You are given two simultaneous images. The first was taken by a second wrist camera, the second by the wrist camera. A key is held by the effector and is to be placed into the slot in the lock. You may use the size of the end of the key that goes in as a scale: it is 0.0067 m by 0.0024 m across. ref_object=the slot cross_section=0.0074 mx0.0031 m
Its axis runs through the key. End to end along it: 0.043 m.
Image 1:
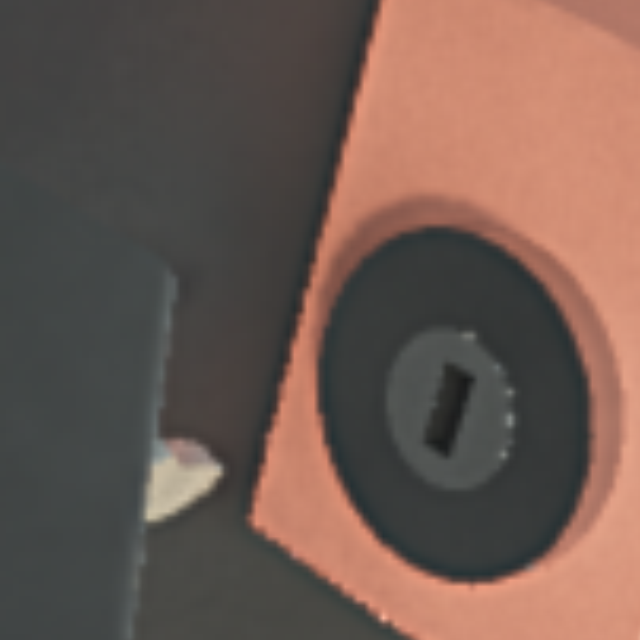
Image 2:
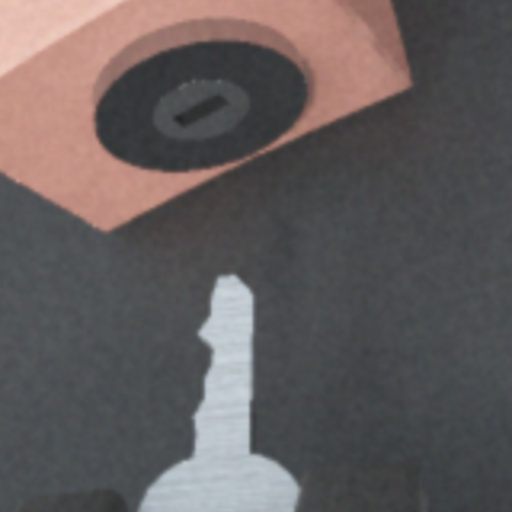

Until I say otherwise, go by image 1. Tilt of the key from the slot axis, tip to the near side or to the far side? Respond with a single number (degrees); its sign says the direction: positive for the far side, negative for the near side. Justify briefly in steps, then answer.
If it were straight, the key would be seen about 48° from end-on
It's seen about 37° from end-on
Its back end leans 48 - 37 = 11° to the near side, so its tip points to the far side
Answer: 11
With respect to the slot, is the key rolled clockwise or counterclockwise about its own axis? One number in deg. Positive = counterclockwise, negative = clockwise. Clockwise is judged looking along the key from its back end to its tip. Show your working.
Across its tip, its midline runs from (192, 455) to (214, 480)
Matched to the slot, that would run from (190, 459) to (216, 475)
So it's rolled about 17° clockwise
Answer: -17
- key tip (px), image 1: (203, 467)
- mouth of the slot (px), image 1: (448, 410)
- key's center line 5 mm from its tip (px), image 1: (158, 473)
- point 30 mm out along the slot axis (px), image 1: (165, 474)
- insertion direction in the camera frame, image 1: [0.63, -0.27, 0.73]
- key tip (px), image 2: (229, 281)
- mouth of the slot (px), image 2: (201, 110)
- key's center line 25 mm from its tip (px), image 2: (223, 475)
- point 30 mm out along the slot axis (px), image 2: (234, 305)
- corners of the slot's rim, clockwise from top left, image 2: (171, 118), (219, 93), (231, 103), (183, 127)
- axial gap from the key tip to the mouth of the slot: 26.7 mm
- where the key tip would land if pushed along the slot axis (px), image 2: (200, 109)
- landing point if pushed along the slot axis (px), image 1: (450, 411)
